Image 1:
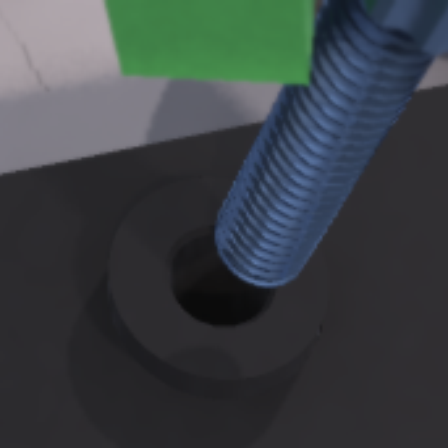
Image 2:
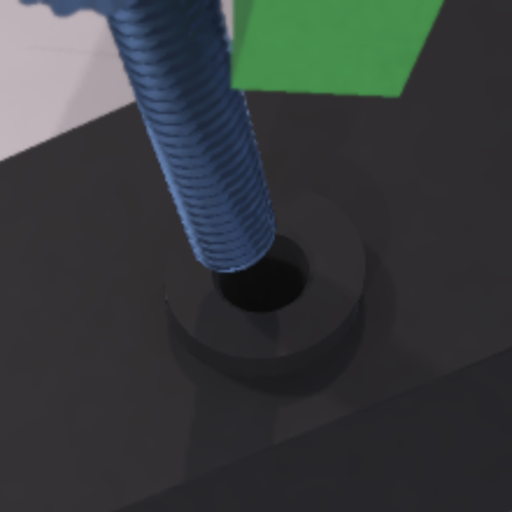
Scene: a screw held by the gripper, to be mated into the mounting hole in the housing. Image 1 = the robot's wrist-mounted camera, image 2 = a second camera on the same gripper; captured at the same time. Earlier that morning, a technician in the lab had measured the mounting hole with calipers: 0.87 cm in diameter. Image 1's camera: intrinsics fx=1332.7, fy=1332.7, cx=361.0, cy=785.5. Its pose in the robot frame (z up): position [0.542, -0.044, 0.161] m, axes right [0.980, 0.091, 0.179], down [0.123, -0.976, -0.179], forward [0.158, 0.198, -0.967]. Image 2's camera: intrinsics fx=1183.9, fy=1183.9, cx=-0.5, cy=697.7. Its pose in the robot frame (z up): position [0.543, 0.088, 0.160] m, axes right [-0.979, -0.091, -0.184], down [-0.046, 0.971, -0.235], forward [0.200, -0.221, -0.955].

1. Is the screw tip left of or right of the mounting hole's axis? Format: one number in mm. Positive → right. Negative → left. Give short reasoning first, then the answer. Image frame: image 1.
Bottom at (258, 244), mounting hole at (220, 277)
Gap along the axis ≈ 5.6 mm
Pushed straight in, it lands at (252, 281)
Its miss has a component of 31.9 px right
Scale that way ≈ 11.75 px/mm
Offset = 31.9 / 11.75 = 2.7 mm
=> 2.7
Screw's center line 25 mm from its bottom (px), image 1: (370, 46)
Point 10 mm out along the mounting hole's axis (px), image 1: (230, 207)
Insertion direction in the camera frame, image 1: [-0.18, 0.18, 0.97]
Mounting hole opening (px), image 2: (263, 269)
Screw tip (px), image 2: (234, 236)
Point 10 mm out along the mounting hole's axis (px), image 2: (266, 203)
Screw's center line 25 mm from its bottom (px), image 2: (170, 32)
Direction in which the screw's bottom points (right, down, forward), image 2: [0.37, 0.25, 0.90]
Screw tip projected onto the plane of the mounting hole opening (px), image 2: (234, 271)
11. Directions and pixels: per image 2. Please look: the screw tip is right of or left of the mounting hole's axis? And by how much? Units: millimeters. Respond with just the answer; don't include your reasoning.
Left, 2.7 mm
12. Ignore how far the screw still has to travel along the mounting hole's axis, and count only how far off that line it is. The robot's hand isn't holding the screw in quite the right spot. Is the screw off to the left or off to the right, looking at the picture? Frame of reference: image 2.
It's off to the left.
